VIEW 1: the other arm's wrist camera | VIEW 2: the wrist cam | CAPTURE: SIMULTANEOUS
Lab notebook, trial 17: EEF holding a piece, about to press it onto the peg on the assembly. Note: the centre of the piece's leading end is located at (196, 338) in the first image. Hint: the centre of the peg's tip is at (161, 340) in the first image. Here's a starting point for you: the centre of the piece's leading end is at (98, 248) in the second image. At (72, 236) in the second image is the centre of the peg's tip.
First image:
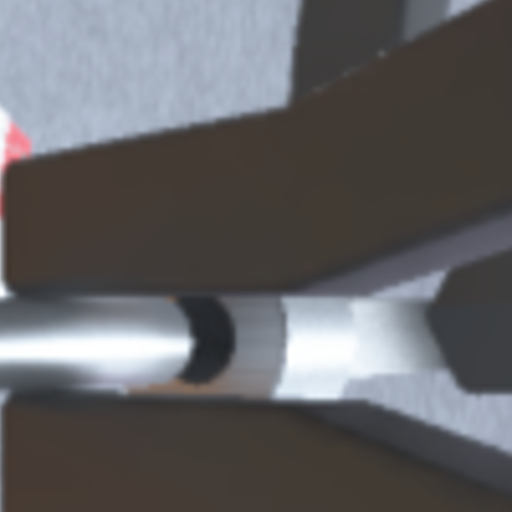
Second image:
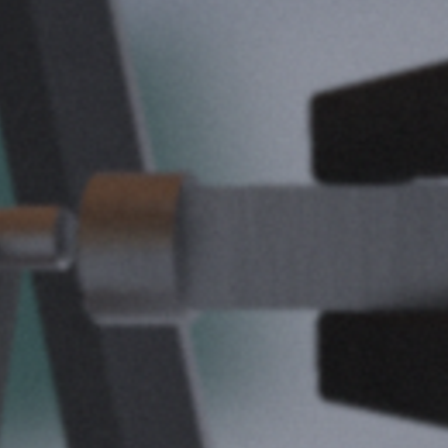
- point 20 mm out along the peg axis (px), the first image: (297, 337)
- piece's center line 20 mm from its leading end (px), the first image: (332, 335)
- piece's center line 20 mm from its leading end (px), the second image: (286, 246)
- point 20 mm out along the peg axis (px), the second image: (259, 231)
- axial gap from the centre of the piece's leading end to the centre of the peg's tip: 3 mm
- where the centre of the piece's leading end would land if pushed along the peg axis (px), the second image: (72, 248)
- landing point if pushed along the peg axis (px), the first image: (175, 339)
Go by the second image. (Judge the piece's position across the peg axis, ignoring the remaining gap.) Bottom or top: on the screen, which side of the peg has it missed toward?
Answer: bottom
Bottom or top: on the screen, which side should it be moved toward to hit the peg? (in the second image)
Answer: top
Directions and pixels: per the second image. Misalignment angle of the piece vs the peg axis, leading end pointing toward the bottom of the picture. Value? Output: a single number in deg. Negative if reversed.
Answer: -0.9
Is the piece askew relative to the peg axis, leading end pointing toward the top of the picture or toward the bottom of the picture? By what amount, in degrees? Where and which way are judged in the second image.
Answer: 0.9° up
